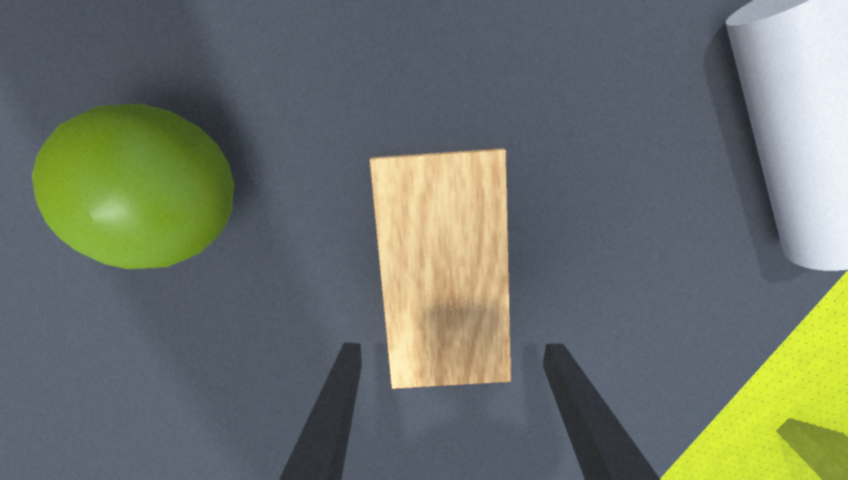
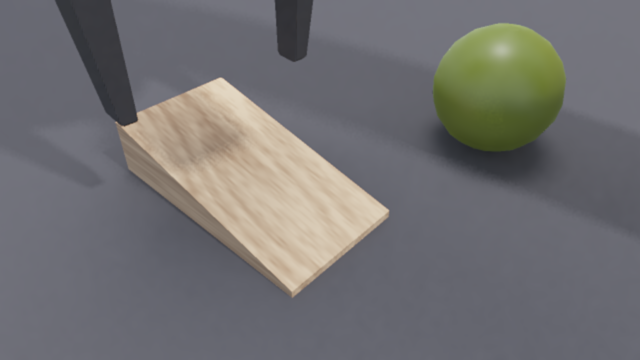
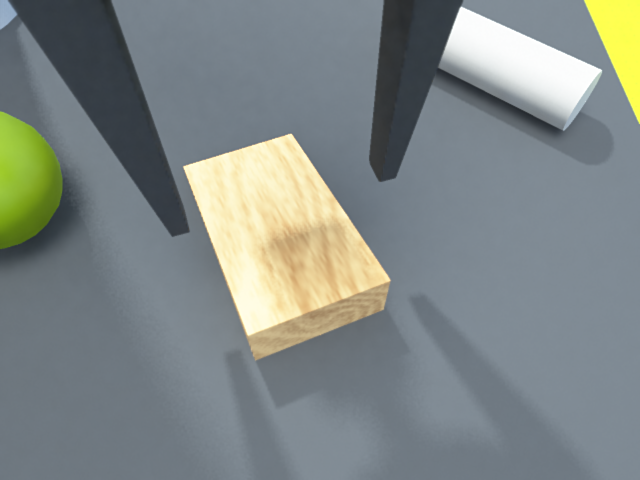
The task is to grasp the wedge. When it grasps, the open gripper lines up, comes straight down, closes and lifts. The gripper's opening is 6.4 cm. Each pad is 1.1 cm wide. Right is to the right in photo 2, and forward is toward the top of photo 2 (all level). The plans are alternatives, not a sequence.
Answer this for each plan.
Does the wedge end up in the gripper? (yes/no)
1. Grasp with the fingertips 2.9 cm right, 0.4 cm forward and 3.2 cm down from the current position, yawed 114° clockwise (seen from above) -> no
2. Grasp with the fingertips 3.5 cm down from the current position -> yes
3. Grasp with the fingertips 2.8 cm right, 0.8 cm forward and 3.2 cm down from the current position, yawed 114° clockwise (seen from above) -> no
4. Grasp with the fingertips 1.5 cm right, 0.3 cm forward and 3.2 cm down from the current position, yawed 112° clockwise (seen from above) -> no
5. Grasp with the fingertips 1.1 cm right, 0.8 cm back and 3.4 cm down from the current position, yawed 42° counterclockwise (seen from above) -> no
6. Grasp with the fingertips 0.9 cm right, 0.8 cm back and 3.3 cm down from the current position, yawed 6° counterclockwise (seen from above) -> yes
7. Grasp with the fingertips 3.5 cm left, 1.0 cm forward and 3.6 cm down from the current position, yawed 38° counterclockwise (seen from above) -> no
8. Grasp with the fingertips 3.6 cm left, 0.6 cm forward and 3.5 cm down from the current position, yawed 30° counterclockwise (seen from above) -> no
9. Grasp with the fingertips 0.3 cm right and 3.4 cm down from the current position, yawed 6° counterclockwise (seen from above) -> yes
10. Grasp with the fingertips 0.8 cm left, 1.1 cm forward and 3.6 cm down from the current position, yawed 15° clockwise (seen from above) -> yes
